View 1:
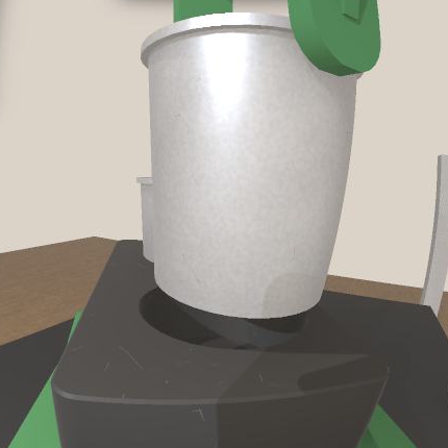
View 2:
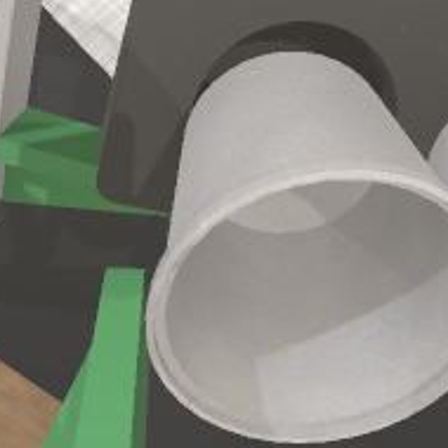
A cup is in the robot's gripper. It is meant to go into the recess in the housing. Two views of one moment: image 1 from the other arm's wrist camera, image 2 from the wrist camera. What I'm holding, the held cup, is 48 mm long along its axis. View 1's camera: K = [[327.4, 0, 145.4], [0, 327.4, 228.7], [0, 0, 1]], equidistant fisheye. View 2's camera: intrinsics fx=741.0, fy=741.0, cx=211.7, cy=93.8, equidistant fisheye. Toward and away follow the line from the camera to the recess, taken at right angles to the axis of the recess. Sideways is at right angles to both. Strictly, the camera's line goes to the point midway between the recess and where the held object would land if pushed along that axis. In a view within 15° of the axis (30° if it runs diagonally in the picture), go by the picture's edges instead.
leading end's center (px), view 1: x=238, y=278
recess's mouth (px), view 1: x=223, y=306
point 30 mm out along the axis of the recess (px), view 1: x=233, y=178
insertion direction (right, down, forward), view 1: [-0.02, 0.99, 0.17]
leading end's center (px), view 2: x=287, y=148
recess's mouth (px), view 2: x=296, y=121
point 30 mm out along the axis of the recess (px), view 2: x=332, y=208
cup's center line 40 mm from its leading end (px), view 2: x=320, y=288
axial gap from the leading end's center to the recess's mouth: 8 mm
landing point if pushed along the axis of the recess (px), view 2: x=280, y=128
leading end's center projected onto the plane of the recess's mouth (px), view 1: x=235, y=311
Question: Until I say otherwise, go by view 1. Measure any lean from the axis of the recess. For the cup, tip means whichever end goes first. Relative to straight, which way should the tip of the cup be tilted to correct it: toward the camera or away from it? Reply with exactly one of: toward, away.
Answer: toward
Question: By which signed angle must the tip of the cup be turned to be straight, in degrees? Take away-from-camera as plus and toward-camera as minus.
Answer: -3°
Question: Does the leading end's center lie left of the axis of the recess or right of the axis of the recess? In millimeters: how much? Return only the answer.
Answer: right, 3 mm
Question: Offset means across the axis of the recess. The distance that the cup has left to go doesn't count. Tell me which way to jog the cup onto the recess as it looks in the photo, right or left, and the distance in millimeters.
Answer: Left, 3 millimeters
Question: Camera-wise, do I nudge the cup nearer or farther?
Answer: farther
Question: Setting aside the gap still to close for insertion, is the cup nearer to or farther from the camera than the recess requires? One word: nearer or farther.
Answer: nearer
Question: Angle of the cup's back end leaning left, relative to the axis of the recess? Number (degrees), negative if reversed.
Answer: -1
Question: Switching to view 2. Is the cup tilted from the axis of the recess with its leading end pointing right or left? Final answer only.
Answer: right
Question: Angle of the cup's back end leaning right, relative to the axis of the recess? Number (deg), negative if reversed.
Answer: -3
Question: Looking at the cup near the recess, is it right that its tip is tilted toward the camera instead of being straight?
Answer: No
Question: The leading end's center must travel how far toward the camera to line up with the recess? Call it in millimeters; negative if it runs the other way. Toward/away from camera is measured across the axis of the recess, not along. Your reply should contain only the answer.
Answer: 0
